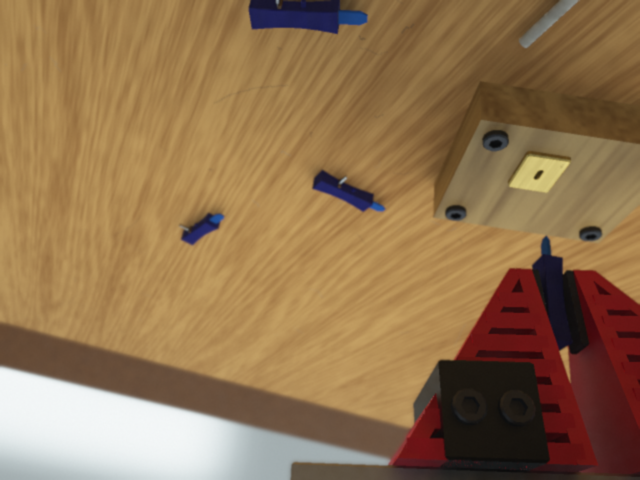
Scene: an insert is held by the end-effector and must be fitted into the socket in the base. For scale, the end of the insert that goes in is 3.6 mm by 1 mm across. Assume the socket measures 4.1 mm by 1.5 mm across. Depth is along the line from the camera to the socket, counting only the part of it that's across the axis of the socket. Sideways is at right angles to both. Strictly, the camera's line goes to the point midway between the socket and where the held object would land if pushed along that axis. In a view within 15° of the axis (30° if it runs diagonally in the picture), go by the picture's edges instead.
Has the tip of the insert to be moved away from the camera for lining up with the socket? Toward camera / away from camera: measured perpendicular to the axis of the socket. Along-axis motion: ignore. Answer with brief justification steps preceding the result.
Tip at (544, 237), socket at (538, 175)
Gap along the axis ≈ 21.7 mm
Pushed straight in, it lands at (537, 166)
Its miss has a component of 8.5 px toward the camera
Scale that way ≈ 2.35 px/mm
Offset = 8.5 / 2.35 = 3.6 mm
Answer: yes
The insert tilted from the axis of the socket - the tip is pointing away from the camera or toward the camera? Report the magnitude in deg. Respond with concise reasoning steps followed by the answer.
If it were straight, the insert would be seen about 59° from end-on
It's seen about 59° from end-on
Its rear end leans 59 - 59 = 0°
Answer: 0°
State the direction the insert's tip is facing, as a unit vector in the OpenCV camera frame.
[0.13, -0.85, 0.51]
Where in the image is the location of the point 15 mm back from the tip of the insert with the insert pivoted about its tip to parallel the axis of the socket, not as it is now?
(550, 294)
